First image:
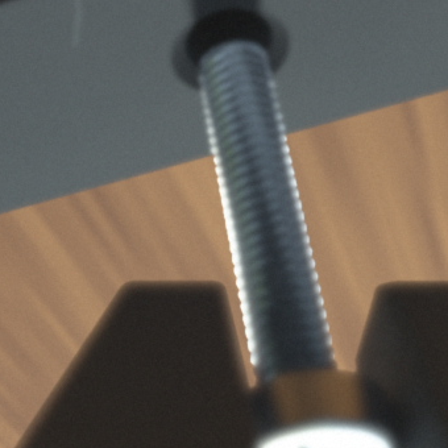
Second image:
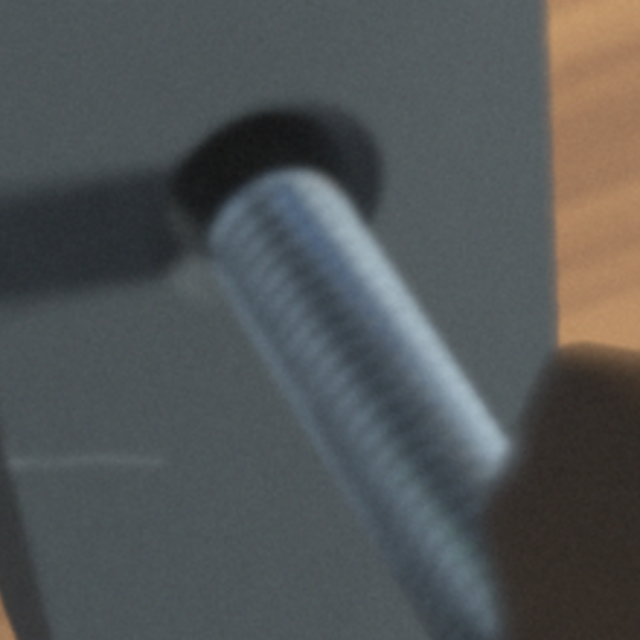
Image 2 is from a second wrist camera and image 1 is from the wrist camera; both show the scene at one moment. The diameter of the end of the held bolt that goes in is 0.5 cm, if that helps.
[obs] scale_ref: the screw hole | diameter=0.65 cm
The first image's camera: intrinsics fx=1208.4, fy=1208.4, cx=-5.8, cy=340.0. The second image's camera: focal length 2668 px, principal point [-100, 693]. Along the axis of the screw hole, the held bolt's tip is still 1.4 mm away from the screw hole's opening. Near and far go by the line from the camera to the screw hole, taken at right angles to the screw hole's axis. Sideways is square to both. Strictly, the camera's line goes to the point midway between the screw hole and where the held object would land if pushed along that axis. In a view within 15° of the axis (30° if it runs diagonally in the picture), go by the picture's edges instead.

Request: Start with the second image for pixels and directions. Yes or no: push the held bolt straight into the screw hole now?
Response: Yes. It's lined up and straight, so slide it straight in.
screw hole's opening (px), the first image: [229, 52]
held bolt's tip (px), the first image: [232, 64]
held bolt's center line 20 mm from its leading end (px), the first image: [278, 287]
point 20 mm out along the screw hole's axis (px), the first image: [262, 271]
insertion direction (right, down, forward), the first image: [0.00, -0.84, 0.54]
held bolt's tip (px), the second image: [274, 229]
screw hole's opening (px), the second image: [265, 206]
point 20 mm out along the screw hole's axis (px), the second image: [486, 591]
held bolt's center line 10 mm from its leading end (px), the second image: [382, 401]
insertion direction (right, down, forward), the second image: [-0.24, -0.70, 0.68]
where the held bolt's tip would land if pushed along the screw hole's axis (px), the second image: [261, 206]
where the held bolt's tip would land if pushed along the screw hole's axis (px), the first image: [230, 50]
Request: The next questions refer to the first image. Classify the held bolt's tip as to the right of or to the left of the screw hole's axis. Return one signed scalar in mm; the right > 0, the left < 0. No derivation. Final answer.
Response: 0
